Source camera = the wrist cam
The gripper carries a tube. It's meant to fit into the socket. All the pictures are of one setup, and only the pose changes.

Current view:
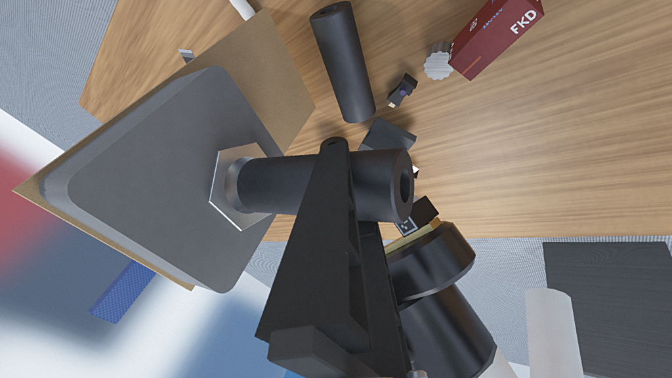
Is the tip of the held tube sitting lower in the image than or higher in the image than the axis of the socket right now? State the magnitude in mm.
0.0 mm

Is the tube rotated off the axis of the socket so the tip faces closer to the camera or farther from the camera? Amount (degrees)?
0°

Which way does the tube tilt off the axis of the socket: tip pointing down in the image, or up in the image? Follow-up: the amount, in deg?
0°
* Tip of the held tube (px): (259, 185)

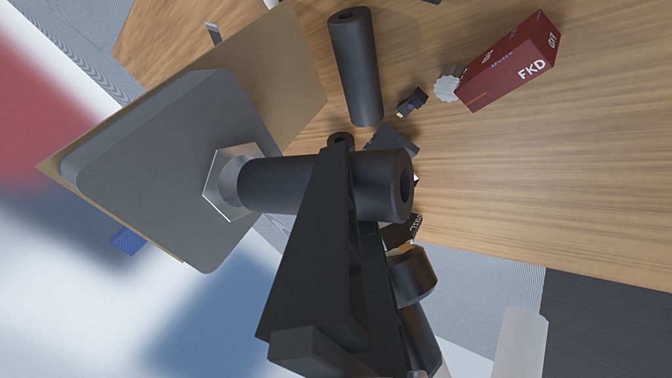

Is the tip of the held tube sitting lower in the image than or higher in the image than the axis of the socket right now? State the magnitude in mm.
Higher, 0.8 mm

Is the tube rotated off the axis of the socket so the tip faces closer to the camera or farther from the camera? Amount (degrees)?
Closer, 1°

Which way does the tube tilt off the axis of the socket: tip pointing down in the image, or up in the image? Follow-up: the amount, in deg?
Down, 12°
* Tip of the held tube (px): (259, 185)

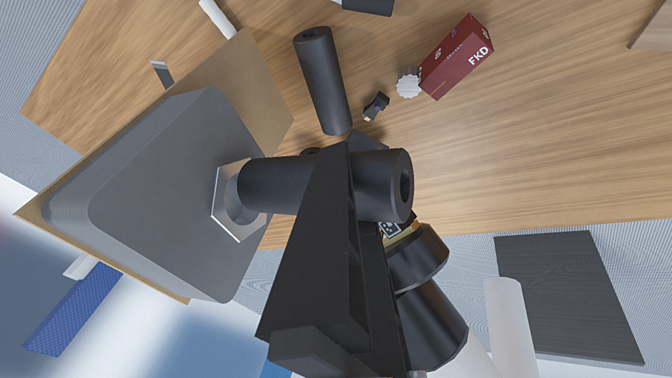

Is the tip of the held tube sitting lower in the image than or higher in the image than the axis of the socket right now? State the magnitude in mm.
Higher, 9.2 mm

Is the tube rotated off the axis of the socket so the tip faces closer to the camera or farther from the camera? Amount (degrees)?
Farther, 8°

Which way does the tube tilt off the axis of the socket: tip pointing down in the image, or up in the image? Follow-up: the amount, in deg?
Up, 2°
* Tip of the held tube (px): (259, 185)

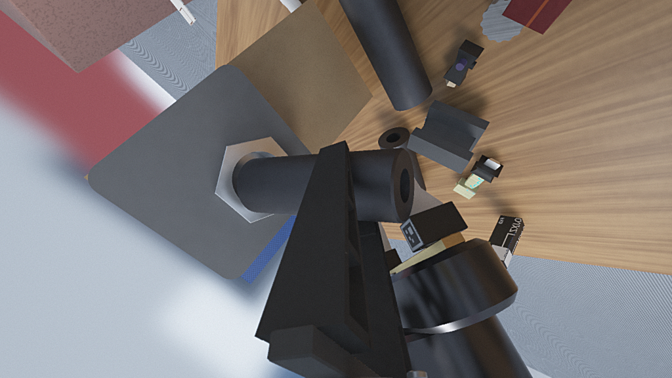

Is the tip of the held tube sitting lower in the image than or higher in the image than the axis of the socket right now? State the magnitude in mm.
Lower, 4.6 mm

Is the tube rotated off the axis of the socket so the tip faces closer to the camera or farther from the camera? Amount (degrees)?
Closer, 24°

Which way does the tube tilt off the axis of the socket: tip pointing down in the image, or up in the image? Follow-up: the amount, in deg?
Down, 5°
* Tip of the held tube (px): (259, 185)

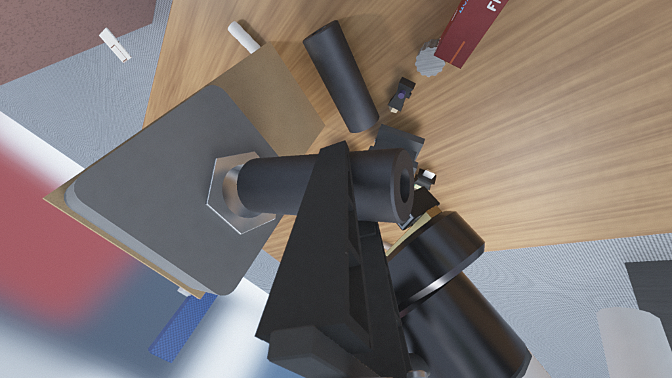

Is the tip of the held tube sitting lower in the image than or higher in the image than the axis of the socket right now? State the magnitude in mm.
Higher, 2.2 mm

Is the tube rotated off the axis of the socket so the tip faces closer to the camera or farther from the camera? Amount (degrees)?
Closer, 7°

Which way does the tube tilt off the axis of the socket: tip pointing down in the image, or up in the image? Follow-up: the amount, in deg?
Up, 9°
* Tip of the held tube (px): (259, 185)

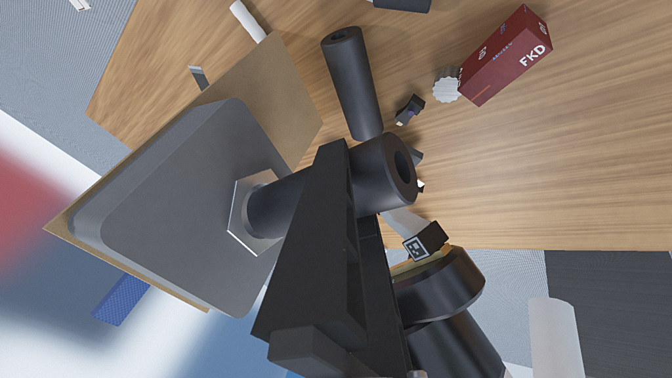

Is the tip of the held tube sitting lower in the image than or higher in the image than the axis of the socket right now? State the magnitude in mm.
Lower, 0.9 mm

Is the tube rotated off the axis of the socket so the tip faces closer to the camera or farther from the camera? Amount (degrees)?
Farther, 7°

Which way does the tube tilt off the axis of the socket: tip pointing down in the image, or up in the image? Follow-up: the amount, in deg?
Down, 15°
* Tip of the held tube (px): (269, 212)

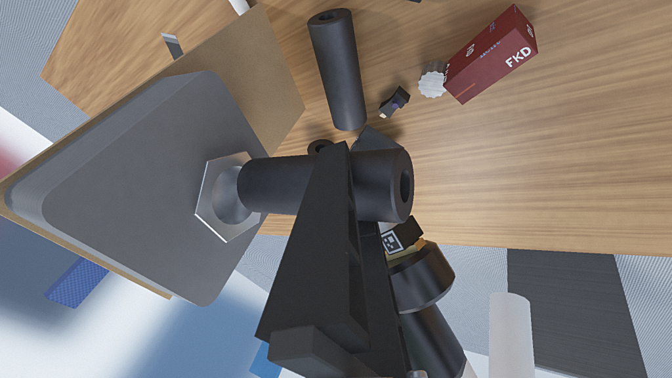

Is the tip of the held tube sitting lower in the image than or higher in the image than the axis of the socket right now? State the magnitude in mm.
Higher, 9.0 mm

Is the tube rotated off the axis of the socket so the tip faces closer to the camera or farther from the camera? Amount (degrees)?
Farther, 5°

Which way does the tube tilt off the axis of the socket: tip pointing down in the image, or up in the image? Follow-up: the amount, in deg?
Down, 4°
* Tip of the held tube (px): (259, 185)
